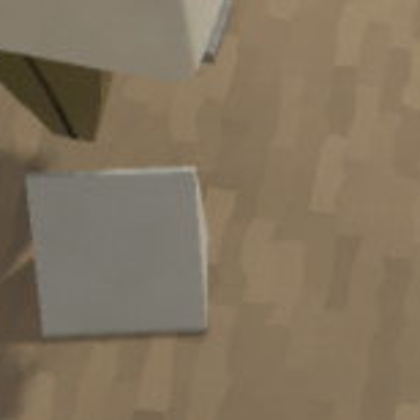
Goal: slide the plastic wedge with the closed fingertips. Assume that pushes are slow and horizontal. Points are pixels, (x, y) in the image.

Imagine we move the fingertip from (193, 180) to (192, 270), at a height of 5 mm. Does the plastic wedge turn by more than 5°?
Yes
